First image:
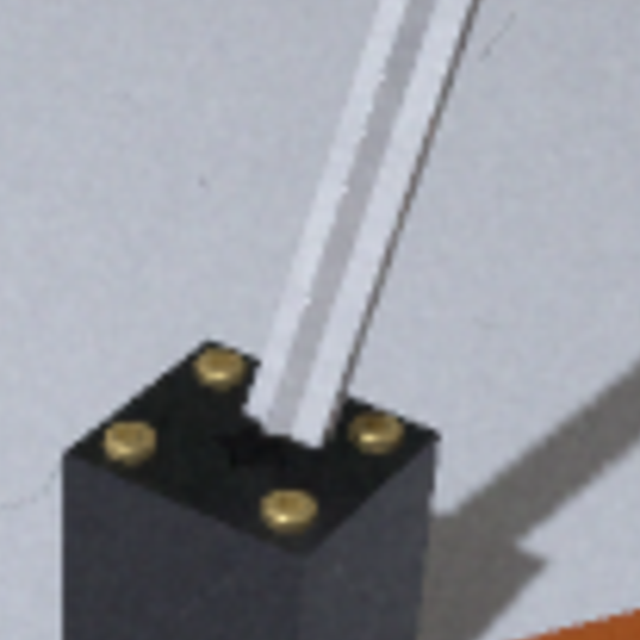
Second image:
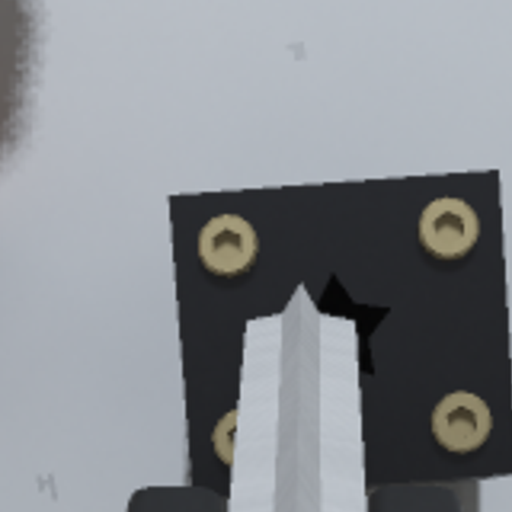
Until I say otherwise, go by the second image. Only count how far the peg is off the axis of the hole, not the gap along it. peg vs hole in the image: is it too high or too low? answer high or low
low
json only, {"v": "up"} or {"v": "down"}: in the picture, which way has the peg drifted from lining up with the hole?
{"v": "down"}
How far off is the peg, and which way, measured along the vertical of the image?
0.9 mm toward the bottom
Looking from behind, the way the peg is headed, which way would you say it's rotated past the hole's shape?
Clockwise.
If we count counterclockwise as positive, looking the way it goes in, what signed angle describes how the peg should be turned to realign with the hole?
4°
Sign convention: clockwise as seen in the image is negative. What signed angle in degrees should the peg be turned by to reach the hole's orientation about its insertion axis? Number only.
4
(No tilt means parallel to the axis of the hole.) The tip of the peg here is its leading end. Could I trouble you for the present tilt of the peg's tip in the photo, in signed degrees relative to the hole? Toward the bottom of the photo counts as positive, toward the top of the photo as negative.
-25°
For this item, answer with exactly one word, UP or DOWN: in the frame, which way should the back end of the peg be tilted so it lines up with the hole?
UP
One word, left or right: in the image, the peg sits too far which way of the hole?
left
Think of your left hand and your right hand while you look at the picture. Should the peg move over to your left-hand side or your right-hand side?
It should move over to the right-hand side.
